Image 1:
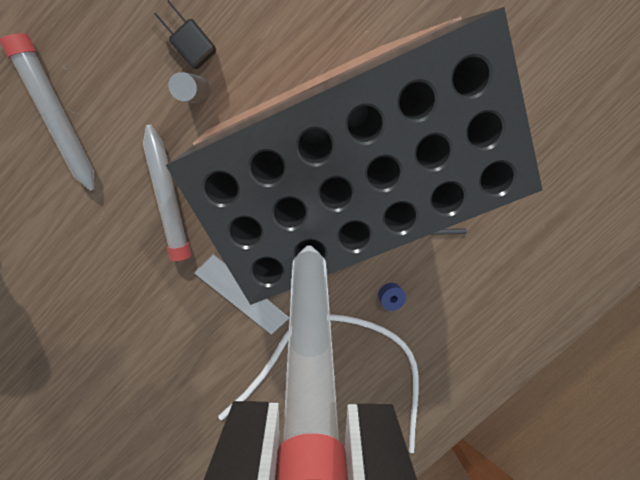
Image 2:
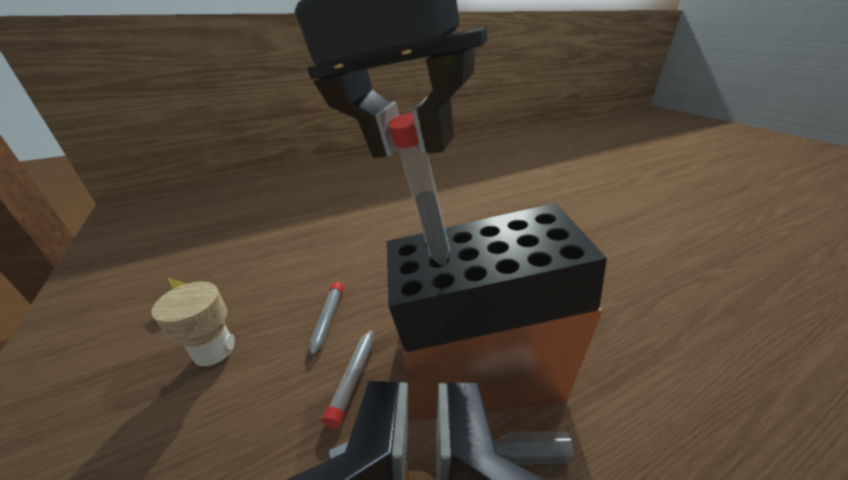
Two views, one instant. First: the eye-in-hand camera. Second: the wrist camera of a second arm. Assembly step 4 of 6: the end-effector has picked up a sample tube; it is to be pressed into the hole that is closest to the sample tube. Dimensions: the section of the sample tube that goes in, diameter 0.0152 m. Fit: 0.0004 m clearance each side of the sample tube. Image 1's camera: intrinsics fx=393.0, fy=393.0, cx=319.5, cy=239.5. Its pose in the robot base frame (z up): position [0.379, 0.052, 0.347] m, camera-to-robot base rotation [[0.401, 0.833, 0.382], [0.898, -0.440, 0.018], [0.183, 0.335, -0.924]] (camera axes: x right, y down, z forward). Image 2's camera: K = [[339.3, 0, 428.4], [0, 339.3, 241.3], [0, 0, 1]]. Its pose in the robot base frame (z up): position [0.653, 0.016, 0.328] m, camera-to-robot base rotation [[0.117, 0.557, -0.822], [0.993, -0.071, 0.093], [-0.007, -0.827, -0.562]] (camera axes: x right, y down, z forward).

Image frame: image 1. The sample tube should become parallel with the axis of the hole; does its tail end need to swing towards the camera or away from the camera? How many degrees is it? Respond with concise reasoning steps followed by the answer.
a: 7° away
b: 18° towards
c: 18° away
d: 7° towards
Tip at [309, 249]
50 mm back along its center line: [309, 320]
If it were straight, that would be at [308, 307]
The difference has a component of 13.7 px away from the camera
At about 2.25 px/mm, that's 13.7 / 2.25 = 6.1 mm
Its tail end leans asin(6.1 / 50) = 7° that way, so its tip points towards the camera
Answer: d
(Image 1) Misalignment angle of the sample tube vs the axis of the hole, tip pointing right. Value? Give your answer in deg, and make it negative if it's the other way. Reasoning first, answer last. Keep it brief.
Tip at [309, 249]
50 mm back along its center line: [309, 320]
If it were straight, that would be at [308, 307]
The difference has a component of 1.4 px right
At about 2.69 px/mm, that's 1.4 / 2.69 = 0.5 mm
Its tail end leans asin(0.5 / 50) = 1° that way, so its tip points left
Answer: -1
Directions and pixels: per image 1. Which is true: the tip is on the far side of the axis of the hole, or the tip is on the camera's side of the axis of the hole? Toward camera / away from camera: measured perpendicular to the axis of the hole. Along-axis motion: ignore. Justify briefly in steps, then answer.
Image 1: tip at [309, 249], hole at [310, 254]
Image 2: tip at [442, 263], hole at [443, 280]
Let g be the gap along the axis, d the offset away from image 1's camera, and s the offset to the right in image 1
s ≈ -0.7 mm
In image 1 it looks -2.7 mm out along the axis: 0.44 g + 0.9 d = -2.7
In image 2 it looks 11.9 mm out along the axis: 0.75 g - 0.61 d - 0.27 s = 11.9
Solving: g = 9.4 mm, d = -7.6 mm
Answer: Camera's side
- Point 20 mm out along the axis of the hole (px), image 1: [310, 273]
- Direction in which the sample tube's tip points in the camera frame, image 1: [-0.03, -0.52, 0.86]
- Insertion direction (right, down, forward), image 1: [-0.02, -0.41, 0.91]
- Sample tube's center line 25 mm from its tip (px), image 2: [436, 239]
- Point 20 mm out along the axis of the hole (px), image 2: [438, 259]
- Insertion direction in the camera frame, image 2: [0.18, 0.80, 0.57]
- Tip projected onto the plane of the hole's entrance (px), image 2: [444, 273]
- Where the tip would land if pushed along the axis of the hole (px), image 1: [309, 241]
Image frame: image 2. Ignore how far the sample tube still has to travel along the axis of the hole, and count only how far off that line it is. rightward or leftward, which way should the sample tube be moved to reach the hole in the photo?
leftward
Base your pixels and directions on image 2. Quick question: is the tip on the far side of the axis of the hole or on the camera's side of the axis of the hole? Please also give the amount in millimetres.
7.3 mm to the far side
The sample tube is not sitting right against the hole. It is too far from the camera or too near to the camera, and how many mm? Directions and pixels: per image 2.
Too far from the camera, by 7.3 mm.
